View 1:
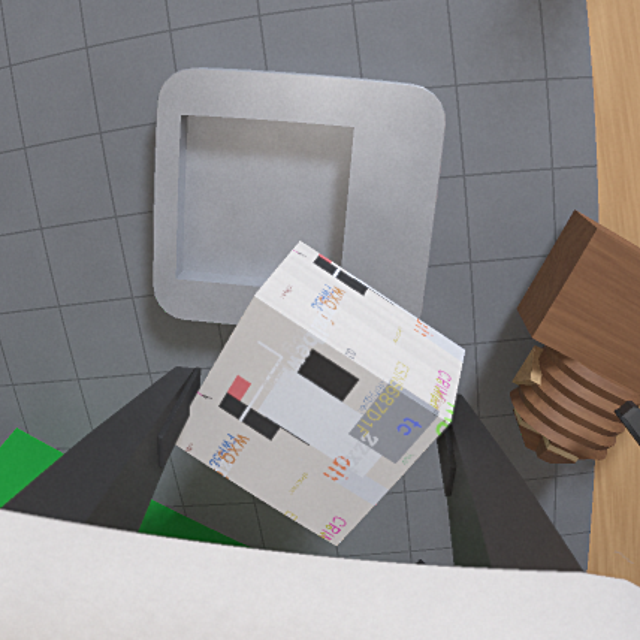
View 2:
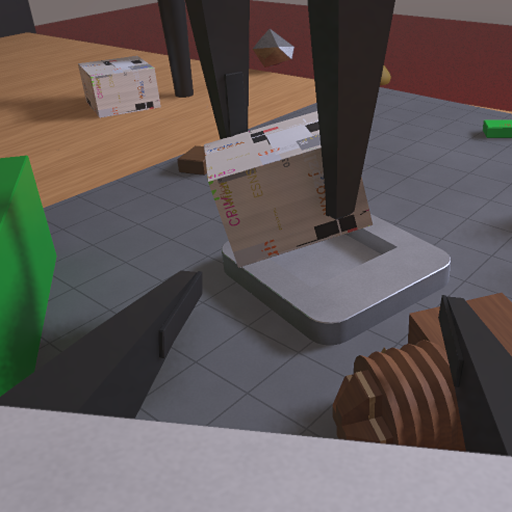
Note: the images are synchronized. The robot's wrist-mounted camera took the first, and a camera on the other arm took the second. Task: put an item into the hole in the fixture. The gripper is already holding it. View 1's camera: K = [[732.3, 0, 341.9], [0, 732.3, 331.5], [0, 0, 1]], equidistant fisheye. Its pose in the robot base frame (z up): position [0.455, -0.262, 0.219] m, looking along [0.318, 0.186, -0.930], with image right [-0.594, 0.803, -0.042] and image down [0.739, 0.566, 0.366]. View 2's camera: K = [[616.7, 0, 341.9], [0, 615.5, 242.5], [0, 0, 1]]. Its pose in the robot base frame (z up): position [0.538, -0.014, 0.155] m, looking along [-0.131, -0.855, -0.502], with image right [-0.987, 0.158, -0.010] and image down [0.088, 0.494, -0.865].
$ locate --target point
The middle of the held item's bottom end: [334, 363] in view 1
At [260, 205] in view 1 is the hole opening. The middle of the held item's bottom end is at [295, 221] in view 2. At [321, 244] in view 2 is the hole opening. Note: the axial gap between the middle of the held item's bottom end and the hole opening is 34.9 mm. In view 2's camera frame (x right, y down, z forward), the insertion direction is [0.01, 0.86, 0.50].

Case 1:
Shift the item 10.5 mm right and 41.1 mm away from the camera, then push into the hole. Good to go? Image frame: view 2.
Not yet. Tilt the item's back end 12.4 deg right and 4.5 deg towards the camera, pivoting on its leading end. Twist it 26.6 deg counterclockwise, as seen from its back end. Then make that move, and slide it straight in.

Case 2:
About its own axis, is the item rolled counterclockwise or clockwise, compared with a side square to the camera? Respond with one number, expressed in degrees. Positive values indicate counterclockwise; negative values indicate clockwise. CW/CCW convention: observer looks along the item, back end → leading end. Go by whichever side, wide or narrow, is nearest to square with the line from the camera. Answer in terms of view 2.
3.0

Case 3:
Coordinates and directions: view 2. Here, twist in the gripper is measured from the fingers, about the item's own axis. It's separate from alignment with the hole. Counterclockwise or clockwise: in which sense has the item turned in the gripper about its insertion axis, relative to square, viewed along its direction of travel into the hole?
Clockwise

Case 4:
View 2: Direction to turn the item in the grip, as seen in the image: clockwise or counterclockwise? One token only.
counterclockwise
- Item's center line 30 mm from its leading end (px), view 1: [302, 427]
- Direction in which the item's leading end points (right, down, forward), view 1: [0.24, -0.45, 0.86]
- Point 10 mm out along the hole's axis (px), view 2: [320, 226]
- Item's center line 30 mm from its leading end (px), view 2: [273, 148]
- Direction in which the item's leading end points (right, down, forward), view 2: [0.23, 0.87, 0.43]
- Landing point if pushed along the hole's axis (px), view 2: [299, 295]
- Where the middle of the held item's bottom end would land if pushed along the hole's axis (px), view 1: [340, 317]
